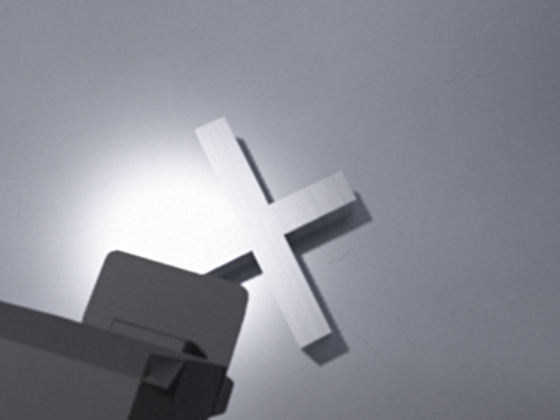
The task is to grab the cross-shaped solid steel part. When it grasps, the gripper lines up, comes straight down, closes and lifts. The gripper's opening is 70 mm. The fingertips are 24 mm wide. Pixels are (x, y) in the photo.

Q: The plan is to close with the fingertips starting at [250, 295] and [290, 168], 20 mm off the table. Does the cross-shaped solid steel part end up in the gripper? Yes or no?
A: Yes
